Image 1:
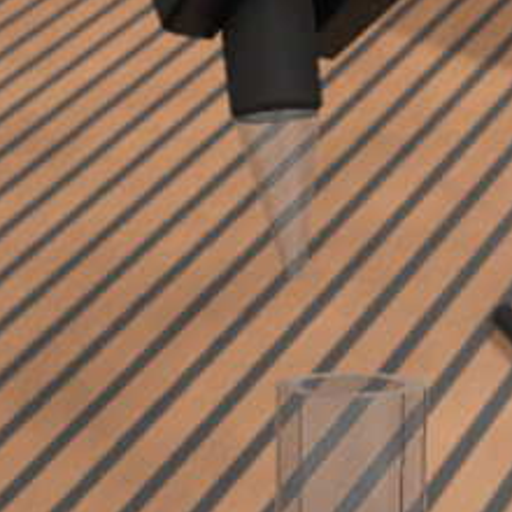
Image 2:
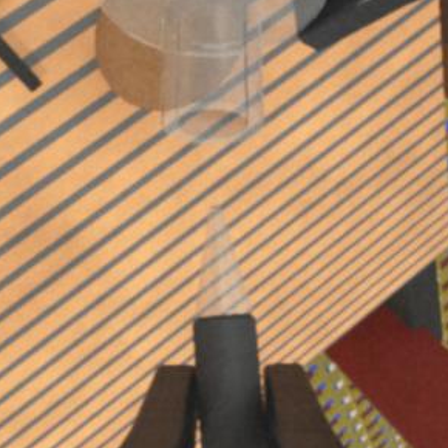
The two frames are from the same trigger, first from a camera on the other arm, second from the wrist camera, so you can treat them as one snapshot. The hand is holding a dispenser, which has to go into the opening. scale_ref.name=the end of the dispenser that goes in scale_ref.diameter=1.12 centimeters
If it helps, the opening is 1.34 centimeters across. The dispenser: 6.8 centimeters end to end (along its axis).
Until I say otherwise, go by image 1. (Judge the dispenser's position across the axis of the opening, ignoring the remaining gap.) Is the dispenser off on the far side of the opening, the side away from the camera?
Yes
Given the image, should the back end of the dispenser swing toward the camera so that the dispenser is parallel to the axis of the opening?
Yes
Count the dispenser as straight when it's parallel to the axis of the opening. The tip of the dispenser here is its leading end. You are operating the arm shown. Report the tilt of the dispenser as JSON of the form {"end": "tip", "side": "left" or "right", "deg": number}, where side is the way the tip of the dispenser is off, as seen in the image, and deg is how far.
{"end": "tip", "side": "right", "deg": 7}
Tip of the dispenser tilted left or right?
Right
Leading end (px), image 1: (295, 279)
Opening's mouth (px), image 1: (351, 383)
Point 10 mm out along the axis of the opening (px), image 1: (352, 304)
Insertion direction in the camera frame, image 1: [-0.01, 0.99, 0.13]
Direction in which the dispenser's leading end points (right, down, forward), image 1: [0.10, 0.99, 0.10]
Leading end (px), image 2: (215, 207)
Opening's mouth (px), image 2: (212, 124)
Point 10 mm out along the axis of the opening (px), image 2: (212, 175)
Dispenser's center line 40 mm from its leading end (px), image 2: (231, 416)
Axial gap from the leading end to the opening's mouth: 13 mm
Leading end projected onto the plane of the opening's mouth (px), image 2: (214, 147)
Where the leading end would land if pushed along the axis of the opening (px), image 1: (295, 373)
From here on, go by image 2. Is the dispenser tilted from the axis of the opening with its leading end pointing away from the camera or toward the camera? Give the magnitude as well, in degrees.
Toward, 5°
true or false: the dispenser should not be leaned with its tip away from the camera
false
